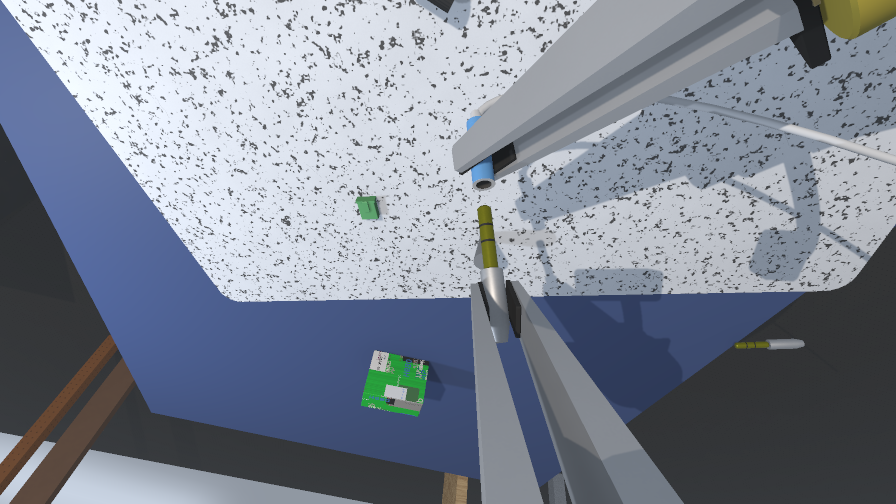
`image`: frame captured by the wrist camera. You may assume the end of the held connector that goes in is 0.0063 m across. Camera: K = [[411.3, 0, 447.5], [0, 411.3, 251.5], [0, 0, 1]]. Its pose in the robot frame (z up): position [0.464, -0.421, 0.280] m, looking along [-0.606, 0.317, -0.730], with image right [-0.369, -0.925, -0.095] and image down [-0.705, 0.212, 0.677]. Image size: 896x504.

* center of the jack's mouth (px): (483, 184)
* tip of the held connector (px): (483, 207)
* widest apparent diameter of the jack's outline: 16 px
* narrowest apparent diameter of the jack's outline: 8 px
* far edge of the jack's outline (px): (484, 188)
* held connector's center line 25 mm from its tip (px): (490, 259)
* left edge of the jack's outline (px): (476, 185)
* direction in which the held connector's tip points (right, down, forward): [-0.08, -0.95, 0.31]
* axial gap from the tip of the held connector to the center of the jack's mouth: 7 mm
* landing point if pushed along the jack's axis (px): (482, 193)
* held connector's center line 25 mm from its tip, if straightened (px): (489, 258)
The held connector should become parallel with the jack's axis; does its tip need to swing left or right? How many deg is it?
0°
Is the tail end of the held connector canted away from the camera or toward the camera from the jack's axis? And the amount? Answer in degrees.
away, 4°
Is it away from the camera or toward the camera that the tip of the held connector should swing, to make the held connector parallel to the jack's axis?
away
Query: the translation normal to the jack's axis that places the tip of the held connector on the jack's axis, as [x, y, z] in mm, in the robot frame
[6.5, -3.0, 3.3]
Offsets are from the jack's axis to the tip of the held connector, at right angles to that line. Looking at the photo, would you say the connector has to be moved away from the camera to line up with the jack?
No
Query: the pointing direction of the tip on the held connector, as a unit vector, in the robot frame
[0.51, -0.03, -0.86]
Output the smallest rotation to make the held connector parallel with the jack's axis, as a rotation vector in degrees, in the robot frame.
[1, 4, 0]
